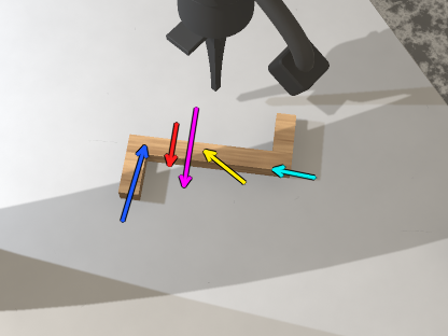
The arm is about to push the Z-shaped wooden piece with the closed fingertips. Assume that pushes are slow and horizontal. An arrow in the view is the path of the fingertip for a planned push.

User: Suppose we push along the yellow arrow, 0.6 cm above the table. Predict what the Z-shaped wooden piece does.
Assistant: It slides, and turns counterclockwise by about 10° (seen from above).
